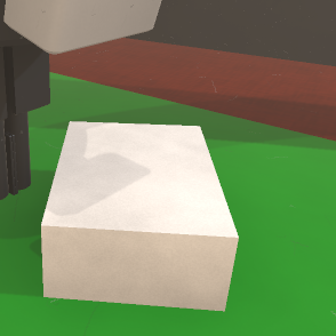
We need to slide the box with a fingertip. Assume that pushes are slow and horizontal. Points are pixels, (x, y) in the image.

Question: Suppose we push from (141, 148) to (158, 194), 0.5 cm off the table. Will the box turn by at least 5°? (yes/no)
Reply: yes
